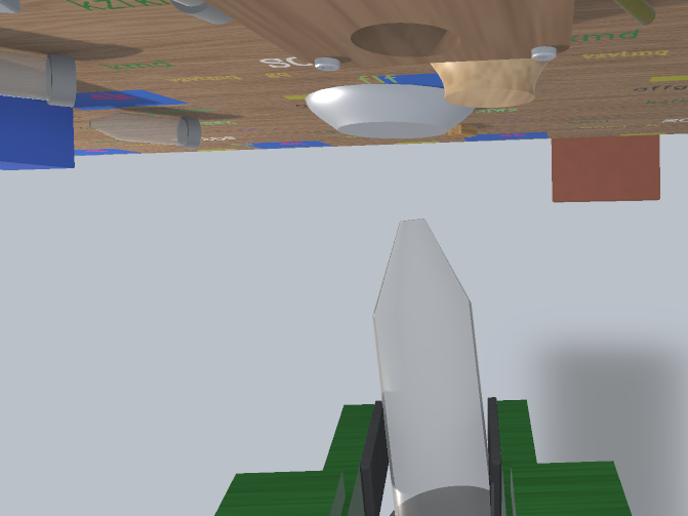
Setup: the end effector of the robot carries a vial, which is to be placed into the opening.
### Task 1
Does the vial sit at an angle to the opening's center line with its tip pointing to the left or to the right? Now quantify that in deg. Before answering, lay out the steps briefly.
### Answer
Tip at (412, 219)
50 mm back along its center line: (440, 471)
If it were straight, that would be at (416, 472)
The difference has a component of 23.9 px to the right
At about 5.1 px/mm, that's 23.9 / 5.1 = 4.7 mm
Its rear end leans asin(4.7 / 50) = 5° that way, so its tip points to the left
So: left, 5 degrees
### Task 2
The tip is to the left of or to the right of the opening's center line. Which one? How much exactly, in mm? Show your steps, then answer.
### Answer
Tip at (412, 219), opening at (406, 41)
Gap along the axis ≈ 35.2 mm
Pushed straight in, it lands at (408, 39)
Its miss has a component of 2.6 px to the right
Scale that way ≈ 5.16 px/mm
Offset = 2.6 / 5.16 = 0.5 mm
So: right, 0.5 mm
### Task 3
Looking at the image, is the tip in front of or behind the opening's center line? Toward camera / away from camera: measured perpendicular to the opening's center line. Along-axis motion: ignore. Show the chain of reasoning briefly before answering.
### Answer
Tip at (412, 219), opening at (406, 41)
Gap along the axis ≈ 35.2 mm
Pushed straight in, it lands at (408, 39)
Its miss has a component of 1.9 px toward the viewer
Scale that way ≈ 1.6 px/mm
Offset = 1.9 / 1.6 = 1.2 mm
So: in front
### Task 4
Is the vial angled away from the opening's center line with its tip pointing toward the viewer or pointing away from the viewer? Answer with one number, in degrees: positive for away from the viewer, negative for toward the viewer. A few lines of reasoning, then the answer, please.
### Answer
Tip at (412, 219)
50 mm back along its center line: (440, 471)
If it were straight, that would be at (416, 472)
The difference has a component of 2.2 px toward the viewer
At about 2.26 px/mm, that's 2.2 / 2.26 = 1.0 mm
Its rear end leans asin(1.0 / 50) = 1° that way, so its tip points away from the viewer
So: +1
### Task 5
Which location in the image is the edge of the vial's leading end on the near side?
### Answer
(412, 219)
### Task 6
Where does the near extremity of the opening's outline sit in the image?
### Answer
(405, 22)
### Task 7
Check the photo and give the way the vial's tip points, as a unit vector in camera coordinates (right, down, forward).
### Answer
[-0.11, -0.99, -0.01]
